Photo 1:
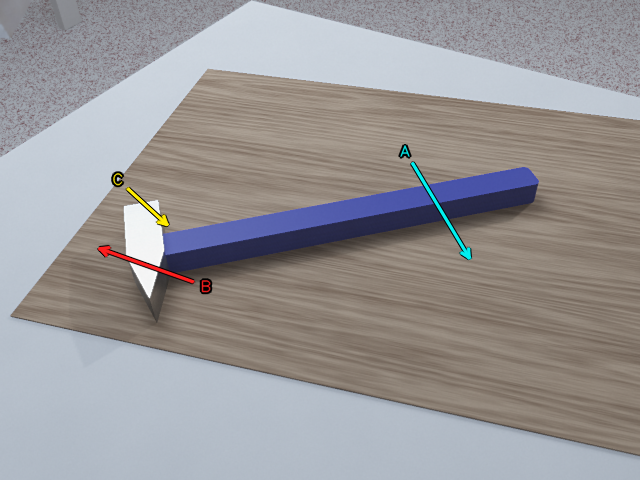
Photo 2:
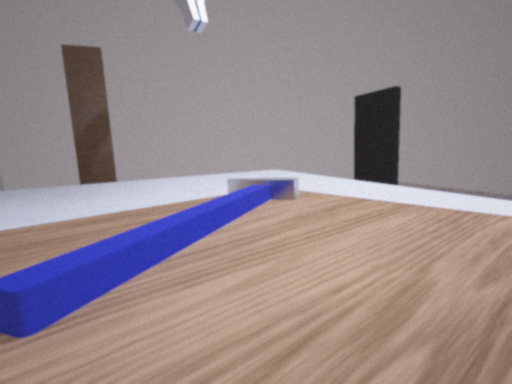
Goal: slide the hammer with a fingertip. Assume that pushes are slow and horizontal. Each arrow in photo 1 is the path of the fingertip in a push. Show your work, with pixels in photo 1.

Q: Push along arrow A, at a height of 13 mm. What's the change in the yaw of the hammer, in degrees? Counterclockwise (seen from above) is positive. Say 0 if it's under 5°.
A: Center of mass: [183, 245]
Path: [412, 163] to [469, 257]
Looking along the push, its line passes 155 mm left of the center of mass.
Pushing on the left turns it clockwise.
Answer: -25
